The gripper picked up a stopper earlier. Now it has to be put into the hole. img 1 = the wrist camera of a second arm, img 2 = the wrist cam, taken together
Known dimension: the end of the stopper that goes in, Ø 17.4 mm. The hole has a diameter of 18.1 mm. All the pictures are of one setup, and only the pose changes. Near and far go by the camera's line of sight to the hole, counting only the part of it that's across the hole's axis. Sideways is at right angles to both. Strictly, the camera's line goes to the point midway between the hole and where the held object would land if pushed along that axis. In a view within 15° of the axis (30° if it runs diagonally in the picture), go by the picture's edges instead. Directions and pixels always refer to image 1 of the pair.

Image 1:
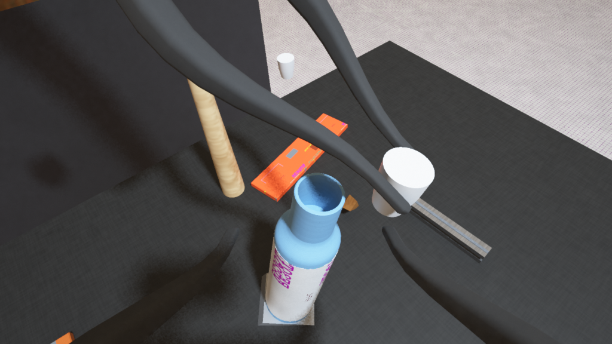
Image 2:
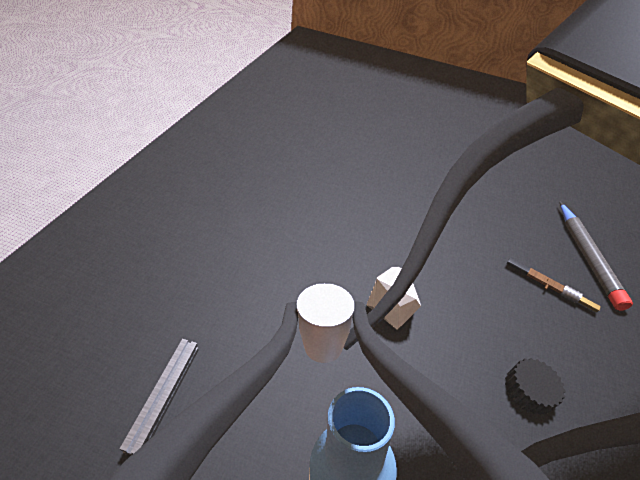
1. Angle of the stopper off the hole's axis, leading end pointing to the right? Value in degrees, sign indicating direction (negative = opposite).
0.0

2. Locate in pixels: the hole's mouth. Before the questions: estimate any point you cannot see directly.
[320, 192]

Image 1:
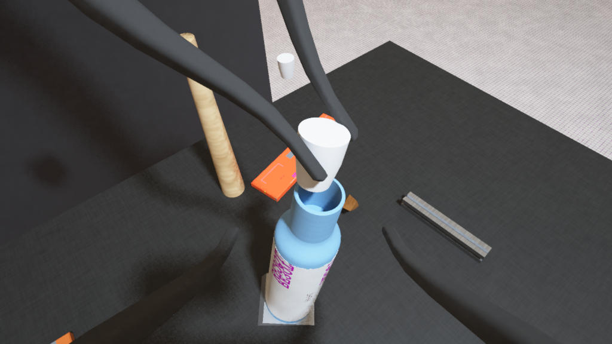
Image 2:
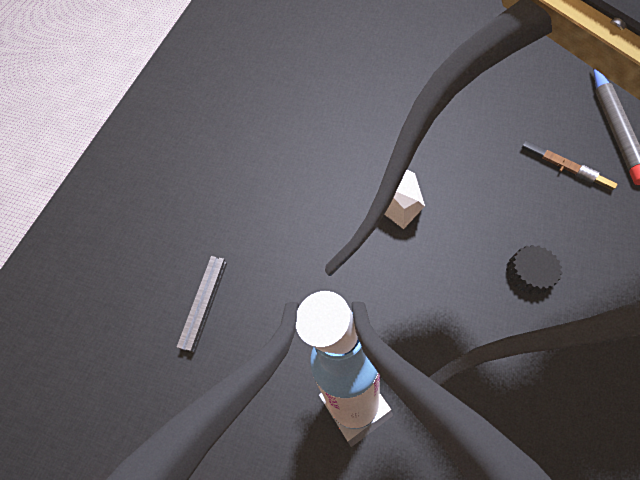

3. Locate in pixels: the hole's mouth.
[320, 192]

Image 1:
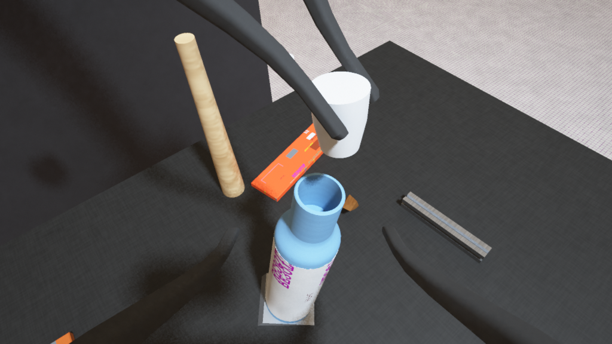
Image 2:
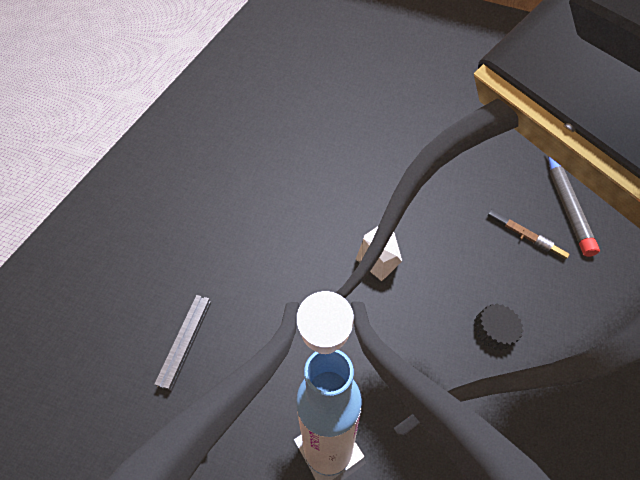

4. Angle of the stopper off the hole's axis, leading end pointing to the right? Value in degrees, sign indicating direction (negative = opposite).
13.2

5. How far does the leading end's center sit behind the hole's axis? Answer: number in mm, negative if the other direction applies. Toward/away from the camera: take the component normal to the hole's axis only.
1

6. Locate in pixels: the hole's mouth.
[320, 192]

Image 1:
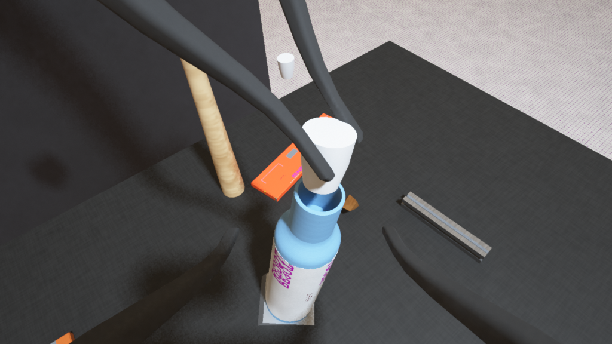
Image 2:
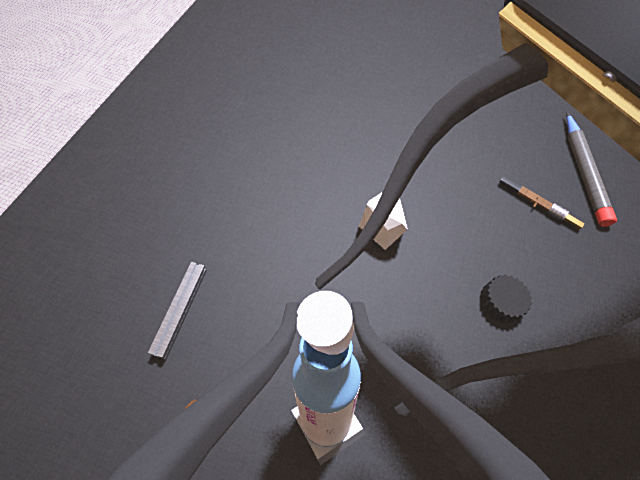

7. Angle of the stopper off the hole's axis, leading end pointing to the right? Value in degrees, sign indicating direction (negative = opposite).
4.4

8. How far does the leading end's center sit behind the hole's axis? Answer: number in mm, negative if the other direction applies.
-3

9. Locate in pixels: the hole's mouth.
[320, 192]

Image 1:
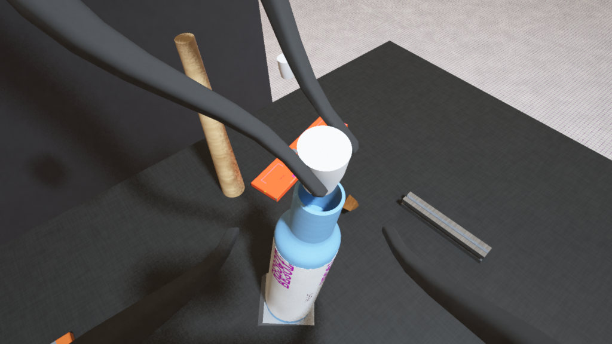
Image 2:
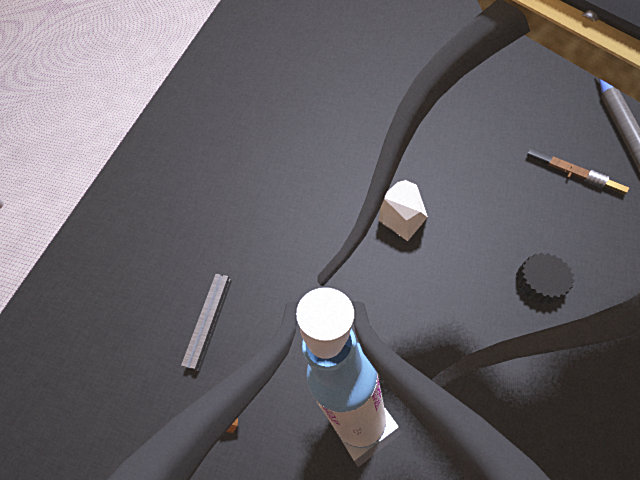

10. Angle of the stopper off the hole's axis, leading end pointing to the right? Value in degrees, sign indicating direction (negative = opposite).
3.1

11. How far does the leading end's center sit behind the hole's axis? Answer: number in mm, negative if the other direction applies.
1

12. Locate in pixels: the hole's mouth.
[320, 192]
